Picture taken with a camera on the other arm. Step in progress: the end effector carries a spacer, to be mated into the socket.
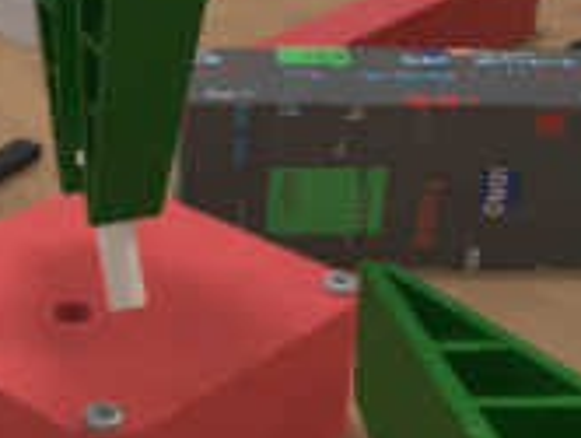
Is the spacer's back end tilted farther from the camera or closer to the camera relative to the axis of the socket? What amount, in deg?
farther, 20.3 deg

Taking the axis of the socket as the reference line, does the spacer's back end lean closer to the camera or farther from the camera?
farther

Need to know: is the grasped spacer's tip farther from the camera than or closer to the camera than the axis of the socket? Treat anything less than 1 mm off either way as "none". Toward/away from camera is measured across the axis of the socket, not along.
closer

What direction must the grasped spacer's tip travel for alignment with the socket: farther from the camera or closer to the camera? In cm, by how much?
farther, 1.14 cm

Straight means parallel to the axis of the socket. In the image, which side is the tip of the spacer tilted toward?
Right

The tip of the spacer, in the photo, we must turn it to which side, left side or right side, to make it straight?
left

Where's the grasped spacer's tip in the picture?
[127, 305]

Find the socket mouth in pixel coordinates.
[71, 311]

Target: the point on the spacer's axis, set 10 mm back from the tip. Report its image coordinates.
[118, 249]

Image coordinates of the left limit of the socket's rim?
[50, 311]

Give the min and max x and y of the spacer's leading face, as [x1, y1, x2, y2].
[109, 300, 145, 309]

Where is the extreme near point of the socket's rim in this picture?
[70, 321]

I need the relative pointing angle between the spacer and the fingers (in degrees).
22.6 deg

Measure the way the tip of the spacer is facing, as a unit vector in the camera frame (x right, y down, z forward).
[0.17, 0.98, 0.12]

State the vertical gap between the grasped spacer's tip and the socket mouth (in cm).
0.81 cm

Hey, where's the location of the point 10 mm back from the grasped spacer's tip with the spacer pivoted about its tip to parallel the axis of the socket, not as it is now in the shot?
[128, 254]

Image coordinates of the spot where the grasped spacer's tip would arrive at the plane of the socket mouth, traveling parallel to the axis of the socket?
[126, 344]

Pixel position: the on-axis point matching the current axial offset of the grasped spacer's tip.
[70, 273]
